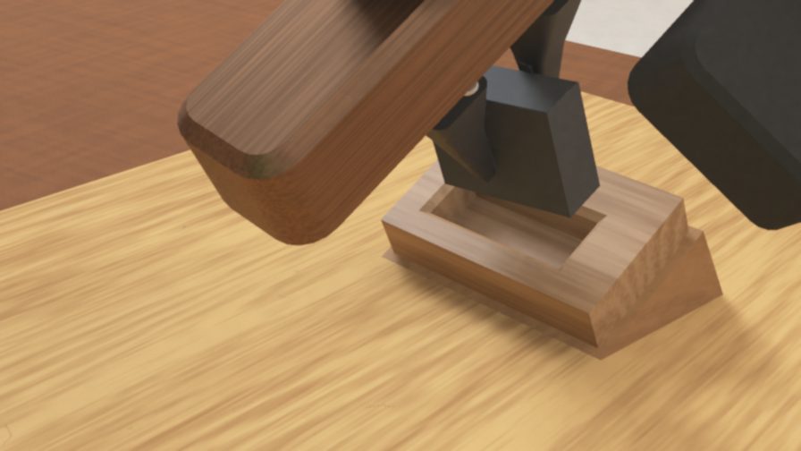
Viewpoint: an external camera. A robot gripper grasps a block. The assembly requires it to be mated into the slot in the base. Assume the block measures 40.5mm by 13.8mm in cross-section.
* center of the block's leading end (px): [520, 185]
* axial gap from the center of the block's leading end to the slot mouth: 14 mm
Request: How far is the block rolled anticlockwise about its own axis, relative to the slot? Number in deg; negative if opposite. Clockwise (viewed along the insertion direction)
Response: 3
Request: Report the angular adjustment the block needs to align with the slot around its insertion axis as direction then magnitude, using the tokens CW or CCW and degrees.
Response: CW 3
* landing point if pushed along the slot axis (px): [531, 222]
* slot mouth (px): [510, 212]
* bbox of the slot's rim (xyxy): [428, 166, 596, 264]
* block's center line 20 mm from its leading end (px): [505, 122]
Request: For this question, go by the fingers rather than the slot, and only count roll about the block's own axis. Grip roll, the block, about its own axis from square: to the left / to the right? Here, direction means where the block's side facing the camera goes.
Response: right
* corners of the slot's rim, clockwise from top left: [467, 166], [596, 217], [557, 264], [428, 208]
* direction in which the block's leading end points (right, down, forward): [0.25, 0.77, 0.58]
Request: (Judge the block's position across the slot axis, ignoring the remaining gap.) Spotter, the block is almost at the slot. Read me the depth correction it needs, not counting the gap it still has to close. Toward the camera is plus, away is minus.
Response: -6 mm
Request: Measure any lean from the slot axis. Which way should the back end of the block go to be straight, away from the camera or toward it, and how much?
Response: Toward the camera, 9 degrees.
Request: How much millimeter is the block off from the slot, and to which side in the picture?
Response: 5 mm to the right
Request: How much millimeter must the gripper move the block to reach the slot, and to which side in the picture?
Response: 5 mm to the left
